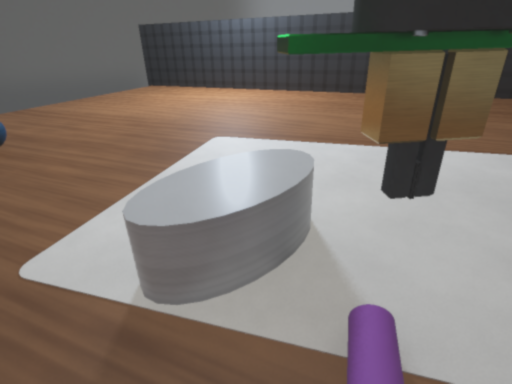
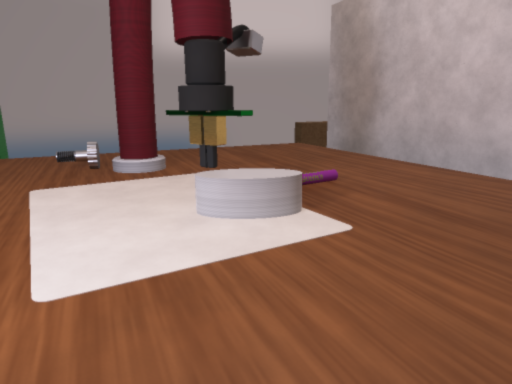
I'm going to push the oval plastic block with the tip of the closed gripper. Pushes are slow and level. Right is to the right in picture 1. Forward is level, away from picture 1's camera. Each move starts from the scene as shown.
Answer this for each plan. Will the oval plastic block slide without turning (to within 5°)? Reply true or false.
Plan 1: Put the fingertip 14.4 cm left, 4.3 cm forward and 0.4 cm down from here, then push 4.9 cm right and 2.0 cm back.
true
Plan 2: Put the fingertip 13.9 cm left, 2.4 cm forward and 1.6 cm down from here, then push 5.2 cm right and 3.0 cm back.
false
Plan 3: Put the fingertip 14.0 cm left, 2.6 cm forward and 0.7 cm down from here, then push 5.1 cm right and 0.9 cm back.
true
